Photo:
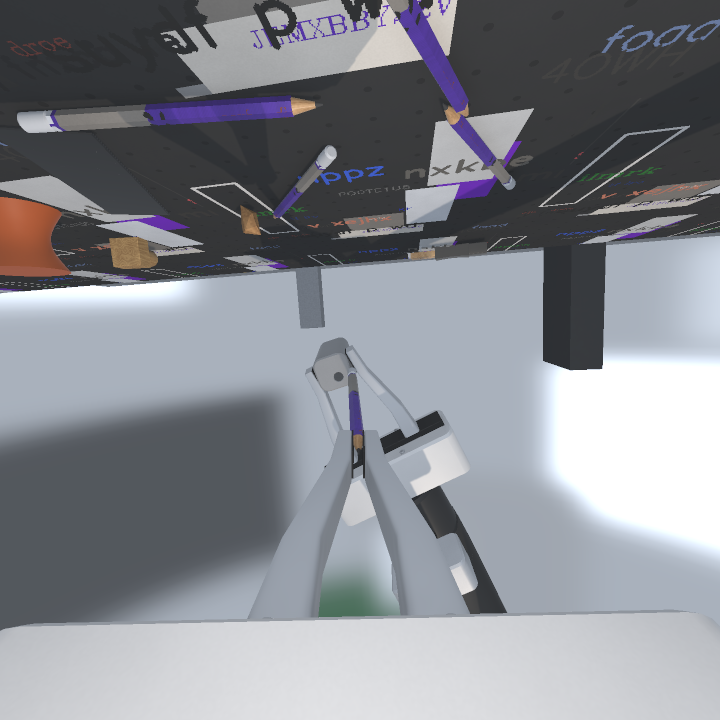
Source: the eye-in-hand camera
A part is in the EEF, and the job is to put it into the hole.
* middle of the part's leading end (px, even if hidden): (351, 371)
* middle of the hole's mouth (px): (338, 376)
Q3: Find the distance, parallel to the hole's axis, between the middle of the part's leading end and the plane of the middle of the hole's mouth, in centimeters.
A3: Hard to tell at this size: about 0.00 to 1.70 cm. A closer look would help.
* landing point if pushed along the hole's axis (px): (351, 371)
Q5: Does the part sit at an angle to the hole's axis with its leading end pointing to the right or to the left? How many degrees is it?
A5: left, 1 degree
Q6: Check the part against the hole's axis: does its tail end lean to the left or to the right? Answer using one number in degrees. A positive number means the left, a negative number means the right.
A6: -1
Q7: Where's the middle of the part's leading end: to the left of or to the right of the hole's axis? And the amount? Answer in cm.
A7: right, 1.07 cm
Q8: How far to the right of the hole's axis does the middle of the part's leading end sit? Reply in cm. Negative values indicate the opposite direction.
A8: 1.07
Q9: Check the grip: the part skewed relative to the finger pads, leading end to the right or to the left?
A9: left
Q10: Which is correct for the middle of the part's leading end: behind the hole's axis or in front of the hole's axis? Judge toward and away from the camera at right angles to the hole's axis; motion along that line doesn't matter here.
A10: in front
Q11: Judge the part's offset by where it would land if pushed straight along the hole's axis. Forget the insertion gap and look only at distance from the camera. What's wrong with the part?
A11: Too close to the camera.
